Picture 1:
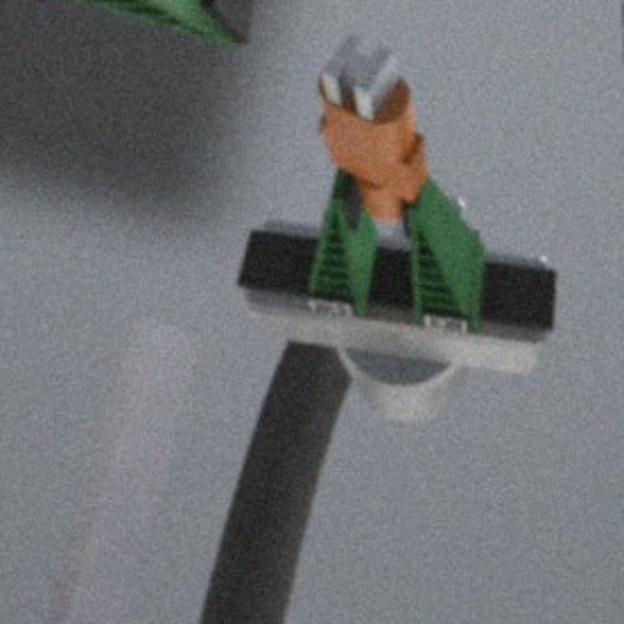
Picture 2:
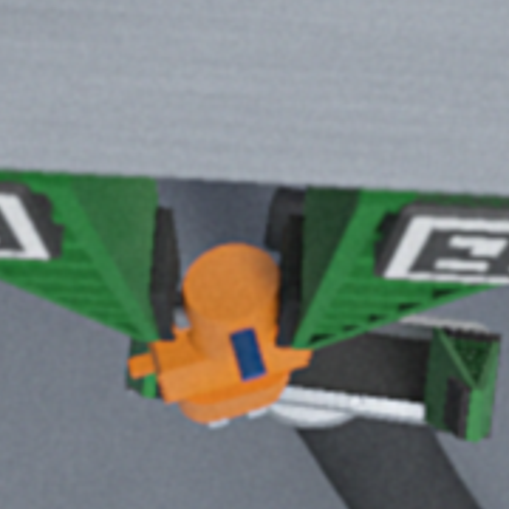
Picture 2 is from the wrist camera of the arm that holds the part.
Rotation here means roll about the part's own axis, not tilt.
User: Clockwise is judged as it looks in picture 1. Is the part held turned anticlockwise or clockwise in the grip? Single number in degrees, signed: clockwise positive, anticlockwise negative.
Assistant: 19
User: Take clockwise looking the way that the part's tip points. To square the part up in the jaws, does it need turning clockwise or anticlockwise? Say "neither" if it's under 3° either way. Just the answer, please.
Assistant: Clockwise
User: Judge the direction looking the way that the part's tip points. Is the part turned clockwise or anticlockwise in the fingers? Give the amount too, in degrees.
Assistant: 19° anticlockwise
